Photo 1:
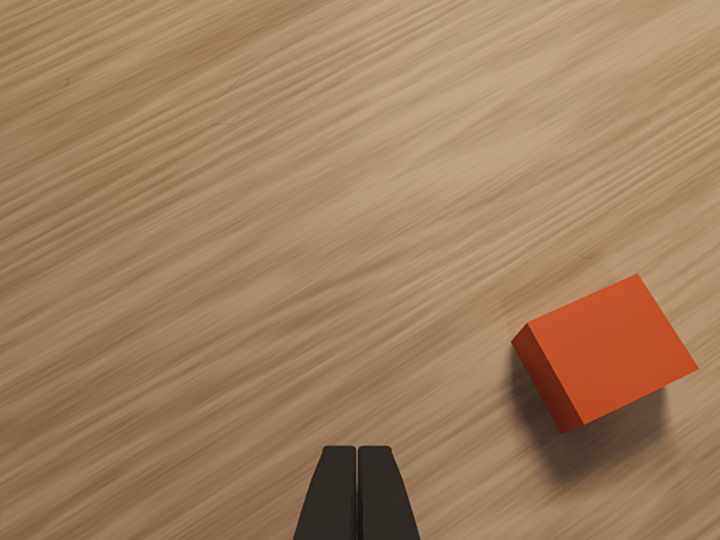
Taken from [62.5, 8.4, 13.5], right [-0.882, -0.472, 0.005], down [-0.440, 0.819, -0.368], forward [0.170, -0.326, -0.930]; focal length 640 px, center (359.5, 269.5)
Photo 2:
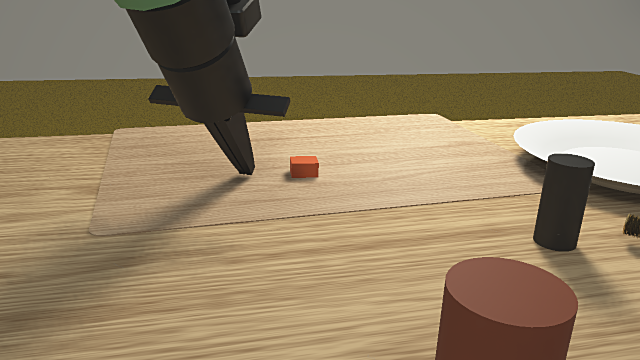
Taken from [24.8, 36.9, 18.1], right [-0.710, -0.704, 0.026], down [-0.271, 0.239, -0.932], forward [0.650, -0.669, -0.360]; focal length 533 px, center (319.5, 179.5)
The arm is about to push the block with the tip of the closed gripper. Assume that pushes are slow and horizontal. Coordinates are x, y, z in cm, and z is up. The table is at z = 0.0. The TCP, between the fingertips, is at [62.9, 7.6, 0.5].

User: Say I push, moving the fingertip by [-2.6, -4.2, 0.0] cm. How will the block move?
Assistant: It slides, and turns clockwise by about 20° (seen from above).
